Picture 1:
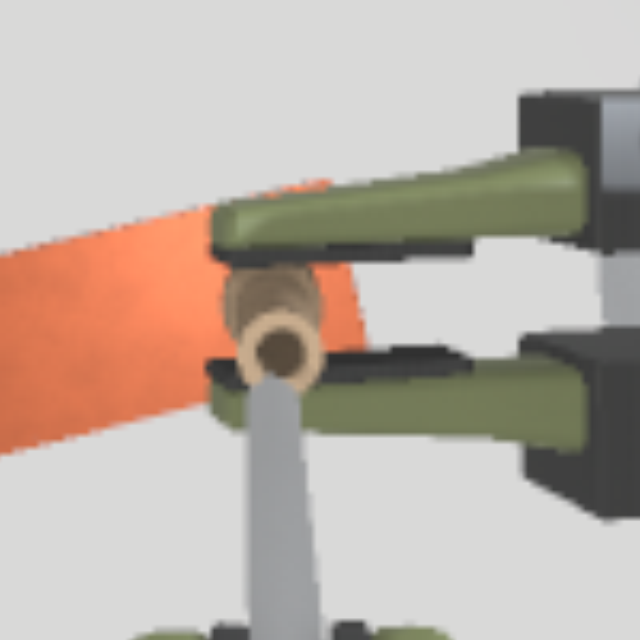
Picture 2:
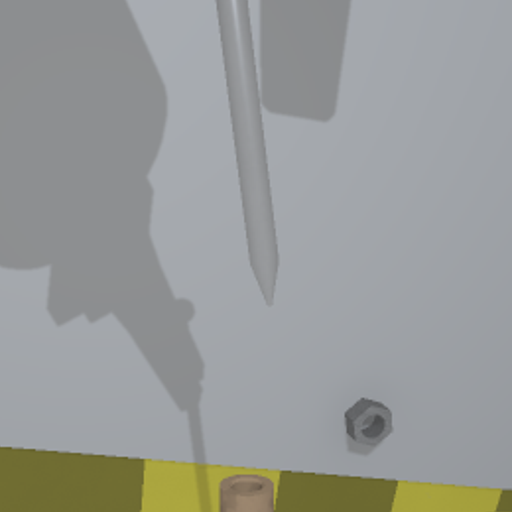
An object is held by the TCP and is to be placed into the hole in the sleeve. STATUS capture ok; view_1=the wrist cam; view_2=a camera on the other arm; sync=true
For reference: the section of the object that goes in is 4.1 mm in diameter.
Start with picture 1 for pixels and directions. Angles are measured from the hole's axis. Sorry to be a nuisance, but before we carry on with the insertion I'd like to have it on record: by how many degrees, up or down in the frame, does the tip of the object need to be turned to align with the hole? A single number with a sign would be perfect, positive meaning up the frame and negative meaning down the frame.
-7°

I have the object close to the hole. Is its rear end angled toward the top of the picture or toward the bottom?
Bottom

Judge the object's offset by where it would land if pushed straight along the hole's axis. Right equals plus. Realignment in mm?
1.6 mm

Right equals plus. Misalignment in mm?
-1.6 mm

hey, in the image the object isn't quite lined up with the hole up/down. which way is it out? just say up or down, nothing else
up
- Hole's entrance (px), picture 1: (280, 355)
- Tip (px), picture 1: (270, 377)
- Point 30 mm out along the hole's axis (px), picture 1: (293, 432)
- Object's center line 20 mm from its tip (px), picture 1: (276, 478)
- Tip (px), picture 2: (270, 305)
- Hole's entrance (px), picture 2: (246, 484)
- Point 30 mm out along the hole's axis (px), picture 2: (246, 281)
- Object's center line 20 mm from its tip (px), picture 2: (251, 161)
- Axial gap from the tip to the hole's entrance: 26.4 mm
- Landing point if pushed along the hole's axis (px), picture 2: (269, 479)
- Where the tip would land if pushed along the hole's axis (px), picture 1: (263, 317)
